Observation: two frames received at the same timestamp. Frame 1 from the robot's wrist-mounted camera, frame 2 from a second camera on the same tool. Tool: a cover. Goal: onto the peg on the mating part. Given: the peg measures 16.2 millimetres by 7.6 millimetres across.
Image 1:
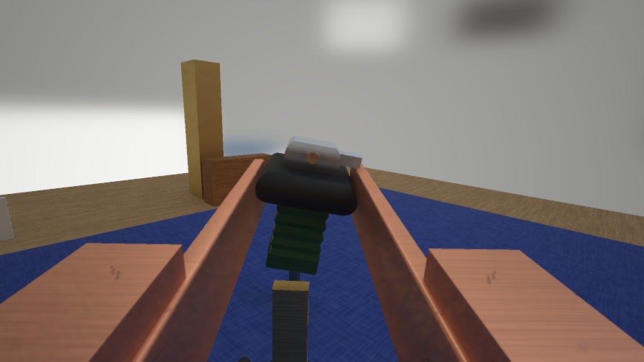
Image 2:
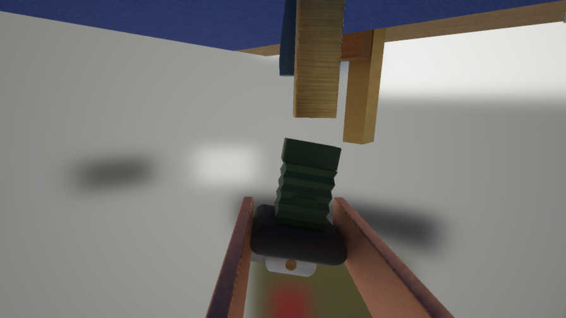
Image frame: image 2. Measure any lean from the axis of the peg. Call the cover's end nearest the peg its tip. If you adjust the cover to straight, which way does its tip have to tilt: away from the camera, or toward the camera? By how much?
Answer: Toward the camera, 8.3 degrees
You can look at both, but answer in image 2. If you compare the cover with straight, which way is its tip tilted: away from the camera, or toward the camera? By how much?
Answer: Away from the camera, 8.3 degrees
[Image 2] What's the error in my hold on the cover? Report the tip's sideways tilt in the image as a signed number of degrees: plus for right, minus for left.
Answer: 7.8°
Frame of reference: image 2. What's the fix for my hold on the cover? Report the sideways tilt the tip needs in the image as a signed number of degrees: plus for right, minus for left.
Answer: -7.8°
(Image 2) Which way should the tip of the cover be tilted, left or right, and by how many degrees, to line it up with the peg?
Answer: Left, 7.8 degrees
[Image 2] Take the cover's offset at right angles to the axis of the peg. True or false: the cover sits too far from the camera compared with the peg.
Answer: True
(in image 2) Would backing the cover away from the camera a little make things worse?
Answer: Yes
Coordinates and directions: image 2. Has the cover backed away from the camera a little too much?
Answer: Yes
